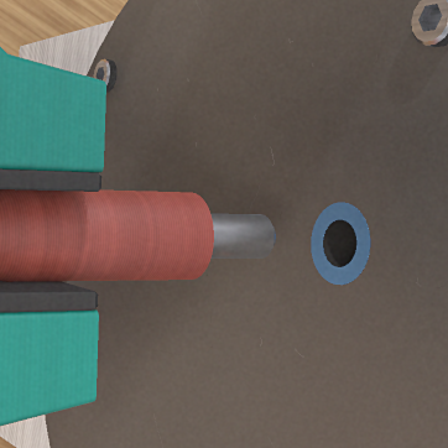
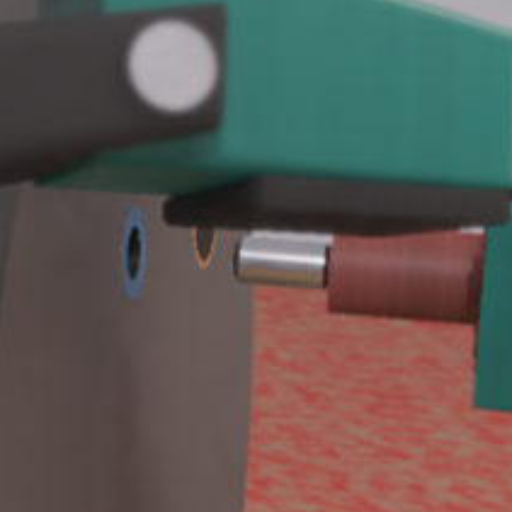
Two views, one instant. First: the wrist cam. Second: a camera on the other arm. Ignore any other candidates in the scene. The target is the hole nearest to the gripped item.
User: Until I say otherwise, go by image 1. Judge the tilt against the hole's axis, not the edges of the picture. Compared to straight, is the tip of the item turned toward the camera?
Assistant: Yes

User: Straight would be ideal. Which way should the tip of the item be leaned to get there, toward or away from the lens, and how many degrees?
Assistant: Away from the lens, 3°

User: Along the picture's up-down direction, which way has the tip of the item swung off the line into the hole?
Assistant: Upward

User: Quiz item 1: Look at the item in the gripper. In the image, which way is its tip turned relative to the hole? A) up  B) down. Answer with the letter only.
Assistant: A

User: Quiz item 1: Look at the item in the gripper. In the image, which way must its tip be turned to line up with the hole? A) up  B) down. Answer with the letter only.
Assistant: B
